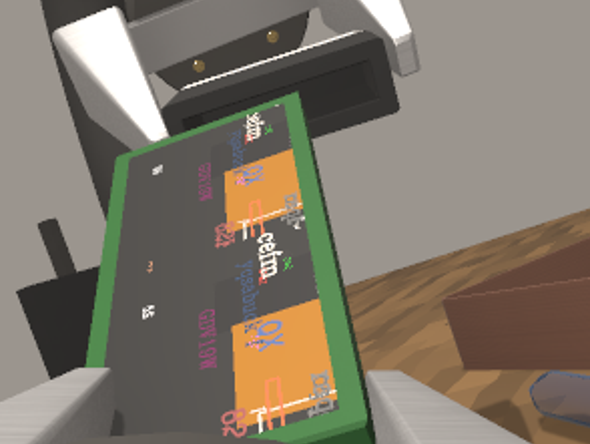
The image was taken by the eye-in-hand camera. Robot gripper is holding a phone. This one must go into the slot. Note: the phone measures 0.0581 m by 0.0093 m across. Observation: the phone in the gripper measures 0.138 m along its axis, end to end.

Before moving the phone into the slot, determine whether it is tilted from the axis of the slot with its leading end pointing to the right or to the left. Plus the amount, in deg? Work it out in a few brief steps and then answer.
Leading end at [211, 136]
50 mm back along its center line: [213, 225]
If it were straight, that would be at [194, 169]
The difference has a component of 16.6 px to the right
At about 3.94 px/mm, that's 16.6 / 3.94 = 4.2 mm
Its rear end leans asin(4.2 / 50) = 5° that way, so its leading end points to the left
=> 5° left
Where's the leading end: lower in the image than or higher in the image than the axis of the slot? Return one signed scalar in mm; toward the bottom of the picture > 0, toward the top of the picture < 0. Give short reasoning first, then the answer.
Leading end at [211, 136], slot at [280, 109]
Gap along the axis ≈ 15.0 mm
Pushed straight in, it lands at [215, 129]
Its miss has a component of 19.7 px toward the bottom of the picture
Scale that way ≈ 3.25 px/mm
Offset = 19.7 / 3.25 = 6.1 mm
=> 6.1
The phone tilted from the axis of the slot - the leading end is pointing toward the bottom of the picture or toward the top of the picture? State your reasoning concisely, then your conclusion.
Leading end at [211, 136]
50 mm back along its center line: [213, 225]
If it were straight, that would be at [194, 169]
The difference has a component of 58.1 px toward the bottom of the picture
At about 3.91 px/mm, that's 58.1 / 3.91 = 14.9 mm
Its rear end leans asin(14.9 / 50) = 17° that way, so its leading end points toward the top of the picture
=> up
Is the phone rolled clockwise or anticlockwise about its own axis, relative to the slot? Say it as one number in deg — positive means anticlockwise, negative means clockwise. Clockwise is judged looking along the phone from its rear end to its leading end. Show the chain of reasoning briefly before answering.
Across its leading end, its midline runs from [125, 167] to [299, 105]
Matched to the slot, that would run from [123, 164] to [300, 108]
So it's rolled about 2° anticlockwise
=> 2
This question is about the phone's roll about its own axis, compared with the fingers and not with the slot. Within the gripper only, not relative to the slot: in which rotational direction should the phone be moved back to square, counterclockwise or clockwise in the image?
Clockwise
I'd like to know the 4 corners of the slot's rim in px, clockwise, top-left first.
[183, 120], [368, 61], [378, 98], [195, 156]
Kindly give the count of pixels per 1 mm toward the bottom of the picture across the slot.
3.3
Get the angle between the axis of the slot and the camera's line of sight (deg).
7
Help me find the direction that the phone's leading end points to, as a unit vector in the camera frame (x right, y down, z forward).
[-0.06, -0.64, 0.77]
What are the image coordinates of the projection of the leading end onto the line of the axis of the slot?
[279, 116]
